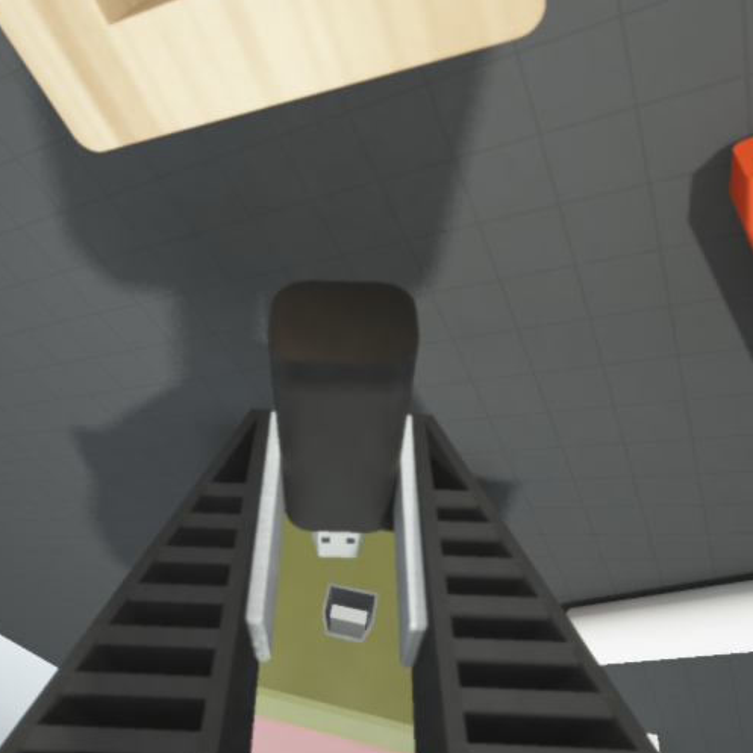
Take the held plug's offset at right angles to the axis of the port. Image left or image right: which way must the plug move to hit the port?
Image right
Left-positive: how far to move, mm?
-0.8 mm
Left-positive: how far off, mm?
0.8 mm
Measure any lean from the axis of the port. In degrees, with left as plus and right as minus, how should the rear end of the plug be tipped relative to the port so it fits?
+3°
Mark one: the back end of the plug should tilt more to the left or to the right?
left
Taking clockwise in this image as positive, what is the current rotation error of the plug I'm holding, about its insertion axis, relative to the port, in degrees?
-11°
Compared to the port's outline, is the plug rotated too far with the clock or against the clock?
against
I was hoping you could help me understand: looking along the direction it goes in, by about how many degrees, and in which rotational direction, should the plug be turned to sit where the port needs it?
11° clockwise
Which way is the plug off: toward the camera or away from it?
Away from the camera, 2.4 mm.
